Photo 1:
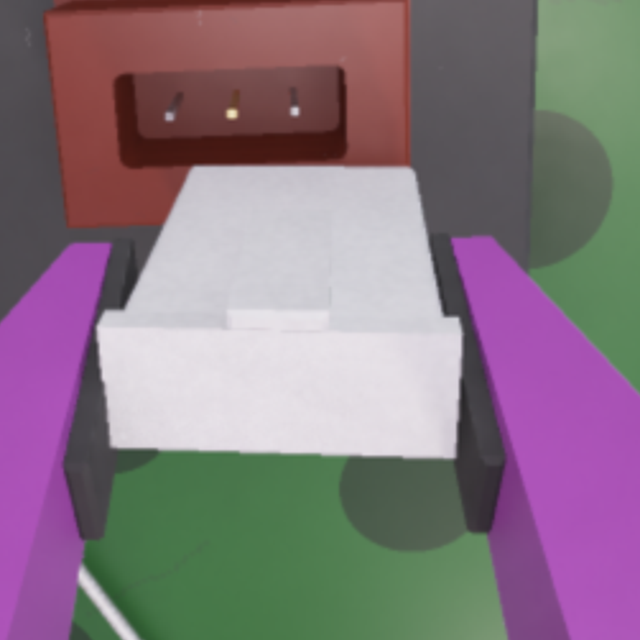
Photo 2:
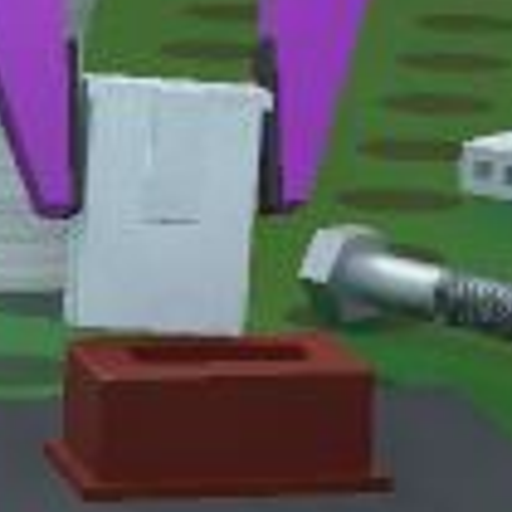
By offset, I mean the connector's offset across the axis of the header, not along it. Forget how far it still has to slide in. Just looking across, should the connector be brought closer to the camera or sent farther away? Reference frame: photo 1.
closer
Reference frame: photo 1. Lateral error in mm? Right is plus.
7 mm
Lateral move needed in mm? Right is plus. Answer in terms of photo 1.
-7 mm
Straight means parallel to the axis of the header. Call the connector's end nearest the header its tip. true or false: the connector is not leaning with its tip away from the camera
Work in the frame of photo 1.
true
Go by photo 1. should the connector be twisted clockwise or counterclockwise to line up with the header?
counterclockwise
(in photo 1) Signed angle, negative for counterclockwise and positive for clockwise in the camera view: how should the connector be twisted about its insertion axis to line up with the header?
-2°
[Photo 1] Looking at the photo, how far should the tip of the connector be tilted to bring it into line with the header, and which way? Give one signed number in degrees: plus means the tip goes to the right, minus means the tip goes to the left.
-4°
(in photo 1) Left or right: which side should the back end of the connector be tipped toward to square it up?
Right
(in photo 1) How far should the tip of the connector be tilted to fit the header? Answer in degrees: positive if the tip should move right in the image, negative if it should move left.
-4°
